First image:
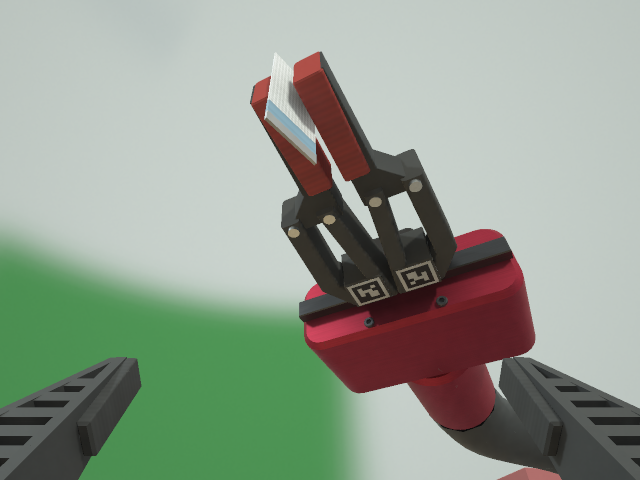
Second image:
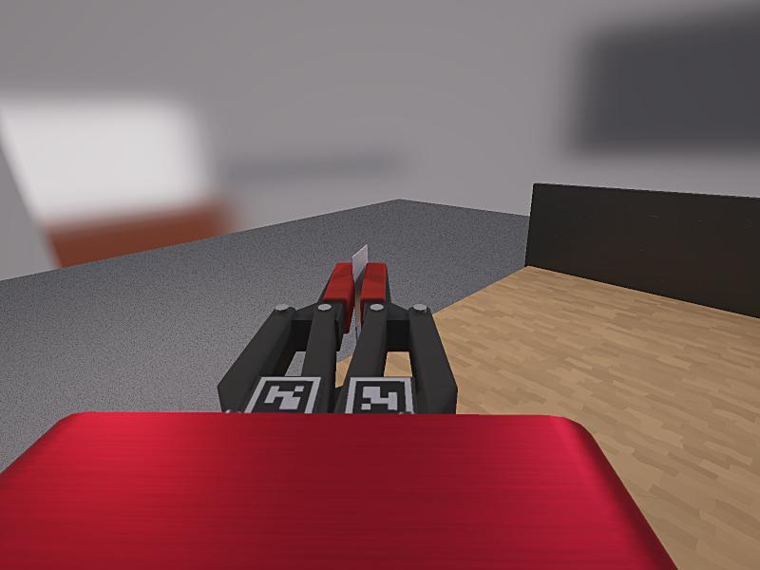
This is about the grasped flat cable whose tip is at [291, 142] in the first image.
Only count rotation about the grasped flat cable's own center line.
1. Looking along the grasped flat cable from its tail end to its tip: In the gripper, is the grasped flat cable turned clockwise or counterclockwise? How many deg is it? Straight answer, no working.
Clockwise, 16°

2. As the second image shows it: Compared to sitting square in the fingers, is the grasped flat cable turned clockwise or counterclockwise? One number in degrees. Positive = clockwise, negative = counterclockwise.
16

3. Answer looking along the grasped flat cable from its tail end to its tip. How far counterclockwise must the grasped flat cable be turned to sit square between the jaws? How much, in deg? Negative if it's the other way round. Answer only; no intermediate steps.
16

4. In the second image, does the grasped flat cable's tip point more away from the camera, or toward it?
Away

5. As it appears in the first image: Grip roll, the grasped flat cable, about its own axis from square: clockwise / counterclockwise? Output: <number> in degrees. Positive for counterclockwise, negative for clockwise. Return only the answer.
16
